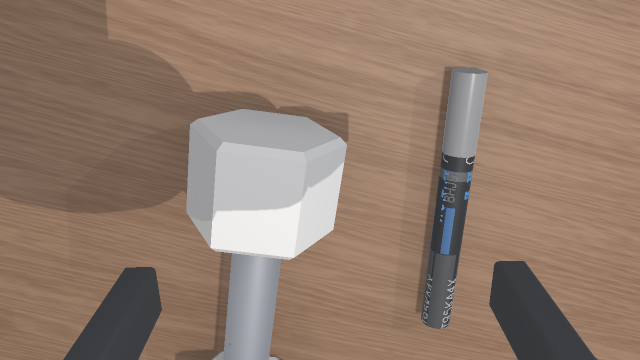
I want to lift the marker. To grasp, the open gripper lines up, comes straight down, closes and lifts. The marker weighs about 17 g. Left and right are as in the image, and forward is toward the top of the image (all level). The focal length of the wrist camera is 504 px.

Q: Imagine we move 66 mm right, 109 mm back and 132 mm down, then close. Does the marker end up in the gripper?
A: Yes.

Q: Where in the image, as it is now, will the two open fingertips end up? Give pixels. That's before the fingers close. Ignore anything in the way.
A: (366, 319) and (509, 317)

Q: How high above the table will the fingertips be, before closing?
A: 8 mm

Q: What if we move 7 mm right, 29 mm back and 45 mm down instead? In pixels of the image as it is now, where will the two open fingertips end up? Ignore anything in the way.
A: (228, 287) and (460, 283)

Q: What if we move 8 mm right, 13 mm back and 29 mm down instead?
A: (217, 271) and (480, 267)

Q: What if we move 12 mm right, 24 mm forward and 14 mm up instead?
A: (185, 227) and (588, 220)

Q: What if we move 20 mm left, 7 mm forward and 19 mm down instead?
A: (104, 227) and (399, 221)
